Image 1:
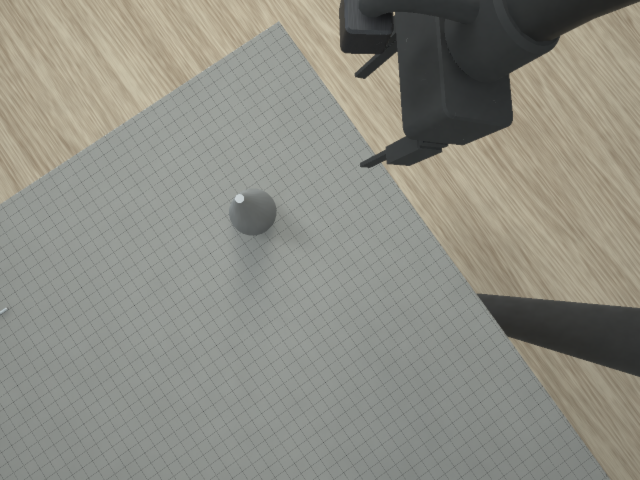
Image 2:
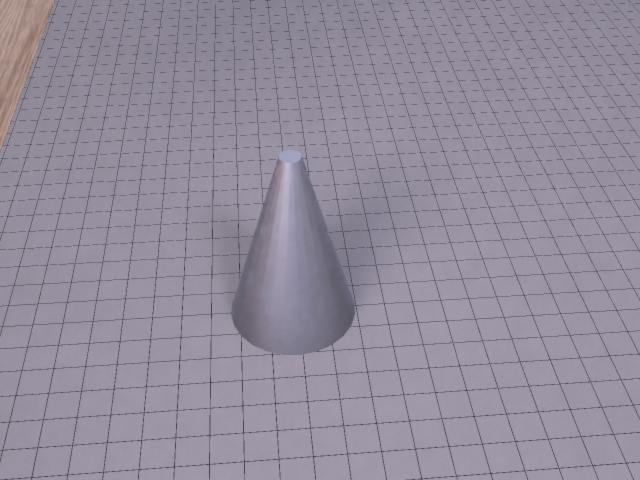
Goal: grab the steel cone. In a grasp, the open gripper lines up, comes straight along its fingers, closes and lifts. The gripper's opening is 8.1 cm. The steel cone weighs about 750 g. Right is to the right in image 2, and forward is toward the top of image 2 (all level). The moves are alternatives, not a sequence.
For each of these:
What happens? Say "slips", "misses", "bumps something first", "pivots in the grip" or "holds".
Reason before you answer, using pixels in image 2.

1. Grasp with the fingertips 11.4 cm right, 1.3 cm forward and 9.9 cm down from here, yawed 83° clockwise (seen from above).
Open fingertips: (164, 191) and (324, 230)
Their height above the table: 4.5 cm
Way in: a finger hits the steel cone at (323, 218).
Answer: bumps something first

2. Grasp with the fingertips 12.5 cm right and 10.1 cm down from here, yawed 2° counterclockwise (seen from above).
Open fingertips: (217, 288) and (301, 183)
Their height above the table: 4.3 cm
Way in: clear.
The fingers overlap it by 1.0 cm from their tips.
They meet a corner or a slope.
That's too steep for friction to hold.
Answer: slips
